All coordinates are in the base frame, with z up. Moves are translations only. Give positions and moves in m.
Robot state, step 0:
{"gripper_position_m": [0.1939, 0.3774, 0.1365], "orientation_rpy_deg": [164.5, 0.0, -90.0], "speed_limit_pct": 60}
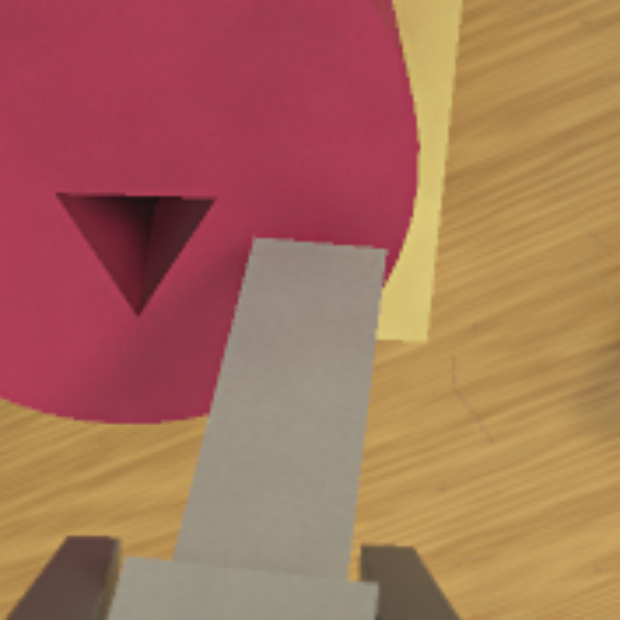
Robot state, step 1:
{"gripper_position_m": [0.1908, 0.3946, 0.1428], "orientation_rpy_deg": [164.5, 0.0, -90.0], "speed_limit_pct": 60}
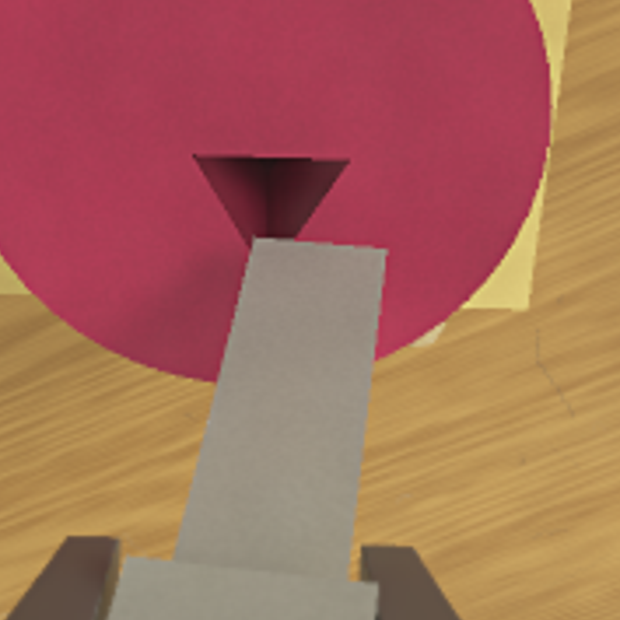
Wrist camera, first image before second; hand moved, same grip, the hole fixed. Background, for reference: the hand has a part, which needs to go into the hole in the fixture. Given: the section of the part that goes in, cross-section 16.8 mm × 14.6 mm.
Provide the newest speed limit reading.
60%

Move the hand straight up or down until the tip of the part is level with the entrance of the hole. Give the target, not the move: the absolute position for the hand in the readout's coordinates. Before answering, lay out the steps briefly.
Now at [0.1908, 0.3946, 0.1428]
Move by [0.0000, 0.0000, -0.0107]
x: 0.1908 + 0.0000 = 0.1908
y: 0.3946 + 0.0000 = 0.3946
z: 0.1428 - 0.0107 = 0.1321
=> [0.1908, 0.3946, 0.1321]

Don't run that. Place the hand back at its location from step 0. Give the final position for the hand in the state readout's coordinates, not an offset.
[0.1939, 0.3774, 0.1365]
